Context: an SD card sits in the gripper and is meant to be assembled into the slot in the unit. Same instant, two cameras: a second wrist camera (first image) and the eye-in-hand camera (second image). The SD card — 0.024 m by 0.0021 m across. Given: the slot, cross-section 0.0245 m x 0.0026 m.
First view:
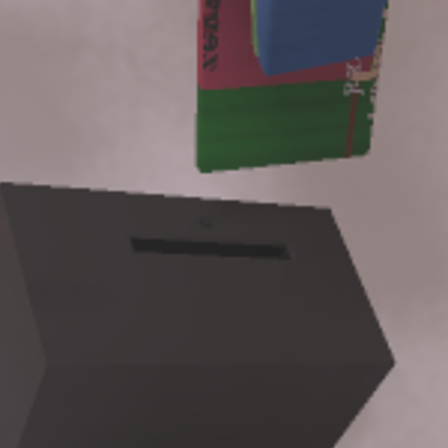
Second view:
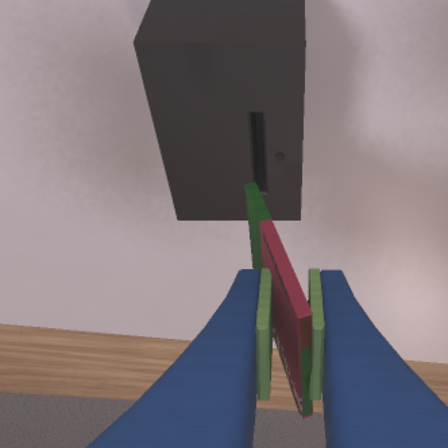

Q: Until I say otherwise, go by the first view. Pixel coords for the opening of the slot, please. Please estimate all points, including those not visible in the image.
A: (215, 246)
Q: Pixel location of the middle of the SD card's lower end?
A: (284, 161)
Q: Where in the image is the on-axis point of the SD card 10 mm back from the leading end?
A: (289, 88)
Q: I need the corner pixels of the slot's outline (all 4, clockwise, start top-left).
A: (131, 235), (287, 244), (292, 257), (135, 249)
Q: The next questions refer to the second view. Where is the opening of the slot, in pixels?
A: (258, 156)
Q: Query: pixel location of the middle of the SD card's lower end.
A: (254, 232)
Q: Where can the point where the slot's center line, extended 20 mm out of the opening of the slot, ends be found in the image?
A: (253, 232)
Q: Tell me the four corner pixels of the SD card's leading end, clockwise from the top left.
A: (244, 183), (255, 181), (263, 274), (253, 276)
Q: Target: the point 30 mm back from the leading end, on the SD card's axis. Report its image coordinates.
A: (302, 359)
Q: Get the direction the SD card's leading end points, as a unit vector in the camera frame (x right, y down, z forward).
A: [-0.31, -0.49, 0.81]
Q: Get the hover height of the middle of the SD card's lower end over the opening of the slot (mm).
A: 17 mm
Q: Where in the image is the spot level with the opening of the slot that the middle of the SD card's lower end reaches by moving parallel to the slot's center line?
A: (258, 168)
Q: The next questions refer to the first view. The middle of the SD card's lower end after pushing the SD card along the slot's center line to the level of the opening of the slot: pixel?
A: (239, 248)
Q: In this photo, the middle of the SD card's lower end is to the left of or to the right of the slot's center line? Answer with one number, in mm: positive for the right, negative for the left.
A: 3
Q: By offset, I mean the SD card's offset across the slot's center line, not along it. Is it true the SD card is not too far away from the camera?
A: No
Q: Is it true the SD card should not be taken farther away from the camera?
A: Yes
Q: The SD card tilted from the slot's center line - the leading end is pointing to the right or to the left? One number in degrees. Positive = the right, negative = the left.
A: 21
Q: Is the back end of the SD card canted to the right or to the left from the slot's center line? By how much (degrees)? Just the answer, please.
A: Left, 21°
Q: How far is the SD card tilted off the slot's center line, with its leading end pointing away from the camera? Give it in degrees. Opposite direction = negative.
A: -7
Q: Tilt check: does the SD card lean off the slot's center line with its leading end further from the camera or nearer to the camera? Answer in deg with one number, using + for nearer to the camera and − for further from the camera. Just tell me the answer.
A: 7
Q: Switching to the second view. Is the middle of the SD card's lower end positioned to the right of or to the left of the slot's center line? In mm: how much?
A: 0 mm
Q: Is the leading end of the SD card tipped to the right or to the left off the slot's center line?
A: Left
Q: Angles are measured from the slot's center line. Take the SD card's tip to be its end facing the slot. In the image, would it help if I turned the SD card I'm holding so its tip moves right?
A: Yes
